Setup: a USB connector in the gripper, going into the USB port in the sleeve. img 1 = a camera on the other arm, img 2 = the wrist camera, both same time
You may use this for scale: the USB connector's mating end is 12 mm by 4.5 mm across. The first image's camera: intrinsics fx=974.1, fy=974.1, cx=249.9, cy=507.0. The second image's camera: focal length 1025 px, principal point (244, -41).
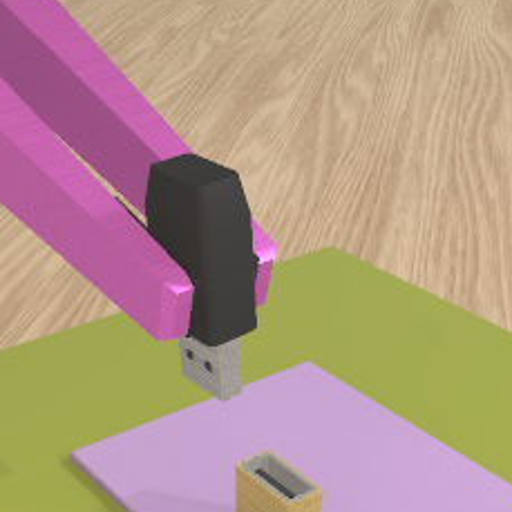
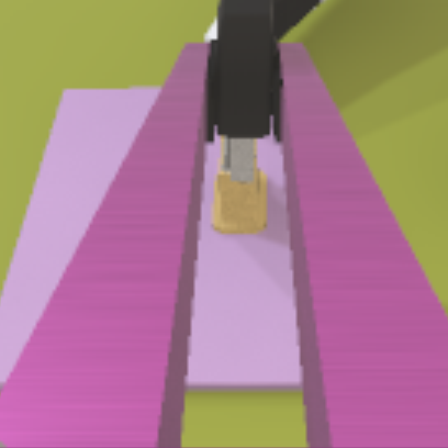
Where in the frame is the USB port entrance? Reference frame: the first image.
(278, 476)
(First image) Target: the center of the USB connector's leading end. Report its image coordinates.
(212, 384)
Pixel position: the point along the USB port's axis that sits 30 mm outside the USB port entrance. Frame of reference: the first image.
(281, 315)
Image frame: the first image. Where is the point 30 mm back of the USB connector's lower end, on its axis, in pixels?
(197, 217)
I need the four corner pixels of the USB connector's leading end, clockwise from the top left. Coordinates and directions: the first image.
(181, 375), (202, 366), (243, 393), (222, 403)
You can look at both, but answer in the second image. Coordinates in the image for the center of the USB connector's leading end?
(241, 162)
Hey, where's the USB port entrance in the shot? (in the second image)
(238, 150)
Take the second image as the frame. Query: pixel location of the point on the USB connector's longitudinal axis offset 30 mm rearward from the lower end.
(245, 31)
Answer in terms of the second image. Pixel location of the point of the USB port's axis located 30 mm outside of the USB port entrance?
(233, 31)
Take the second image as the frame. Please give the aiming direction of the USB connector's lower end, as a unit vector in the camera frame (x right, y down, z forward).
[-0.02, 0.88, 0.48]
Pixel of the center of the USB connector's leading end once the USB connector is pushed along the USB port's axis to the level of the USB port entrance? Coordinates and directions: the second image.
(243, 204)
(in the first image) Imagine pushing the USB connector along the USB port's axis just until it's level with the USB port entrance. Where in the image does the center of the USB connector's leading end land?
(213, 435)
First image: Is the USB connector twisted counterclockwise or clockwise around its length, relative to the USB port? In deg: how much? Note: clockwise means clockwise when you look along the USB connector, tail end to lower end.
counterclockwise, 1.3°
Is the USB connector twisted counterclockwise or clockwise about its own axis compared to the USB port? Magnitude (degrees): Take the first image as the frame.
counterclockwise, 1.3°
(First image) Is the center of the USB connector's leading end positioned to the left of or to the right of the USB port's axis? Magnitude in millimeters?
left, 11.3 mm
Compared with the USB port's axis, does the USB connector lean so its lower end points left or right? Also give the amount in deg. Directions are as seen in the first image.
right, 2.8°
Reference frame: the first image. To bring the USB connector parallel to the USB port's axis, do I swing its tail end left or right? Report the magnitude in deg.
right, 2.8°
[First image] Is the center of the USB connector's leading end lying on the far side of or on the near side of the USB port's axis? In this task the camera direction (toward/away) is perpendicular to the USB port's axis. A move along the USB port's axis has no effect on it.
far side
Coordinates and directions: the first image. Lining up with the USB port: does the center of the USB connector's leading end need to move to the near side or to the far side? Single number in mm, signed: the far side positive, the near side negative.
-12.7
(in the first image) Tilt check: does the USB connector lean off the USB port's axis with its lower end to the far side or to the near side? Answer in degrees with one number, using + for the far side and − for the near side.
1.3
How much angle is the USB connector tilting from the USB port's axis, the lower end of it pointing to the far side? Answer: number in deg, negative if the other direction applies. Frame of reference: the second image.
0.7
